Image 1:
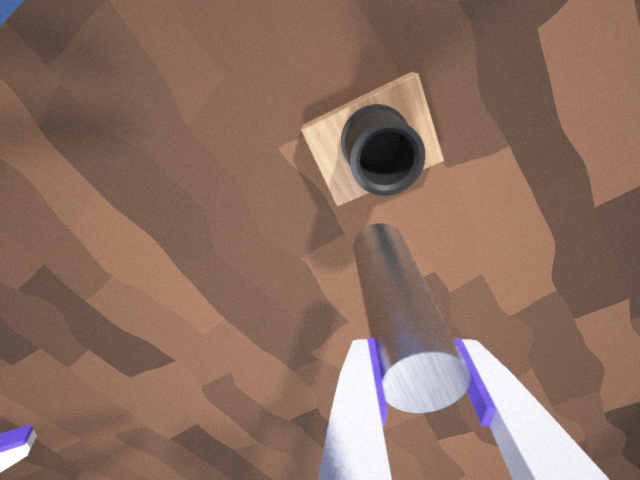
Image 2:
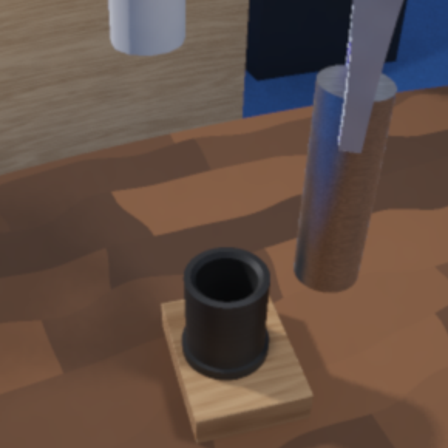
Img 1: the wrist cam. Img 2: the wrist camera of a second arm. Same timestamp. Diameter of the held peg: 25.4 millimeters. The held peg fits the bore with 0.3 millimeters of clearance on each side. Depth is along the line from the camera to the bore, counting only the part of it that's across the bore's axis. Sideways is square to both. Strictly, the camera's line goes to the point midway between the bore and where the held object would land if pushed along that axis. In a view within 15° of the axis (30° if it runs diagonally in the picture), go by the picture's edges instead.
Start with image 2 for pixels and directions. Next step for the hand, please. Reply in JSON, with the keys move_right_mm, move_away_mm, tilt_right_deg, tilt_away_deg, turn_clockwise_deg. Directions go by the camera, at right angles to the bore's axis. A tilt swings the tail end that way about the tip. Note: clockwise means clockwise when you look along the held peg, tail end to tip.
{"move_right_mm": -38.8, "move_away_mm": 5.1, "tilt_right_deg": 0, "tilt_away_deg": -1, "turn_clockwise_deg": 0}
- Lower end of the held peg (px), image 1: (378, 246)
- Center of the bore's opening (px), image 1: (387, 160)
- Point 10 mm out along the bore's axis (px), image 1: (391, 166)
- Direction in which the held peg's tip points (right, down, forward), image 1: [-0.02, -0.47, 0.88]
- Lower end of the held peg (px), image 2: (325, 269)
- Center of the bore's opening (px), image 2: (227, 276)
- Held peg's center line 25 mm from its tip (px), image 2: (334, 219)
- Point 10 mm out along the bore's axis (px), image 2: (227, 257)
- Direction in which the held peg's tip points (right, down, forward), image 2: [-0.08, 0.69, 0.72]
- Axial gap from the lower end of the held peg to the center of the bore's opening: 13 mm
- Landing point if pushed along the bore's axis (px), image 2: (321, 294)
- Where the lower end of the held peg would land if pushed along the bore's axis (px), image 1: (374, 233)
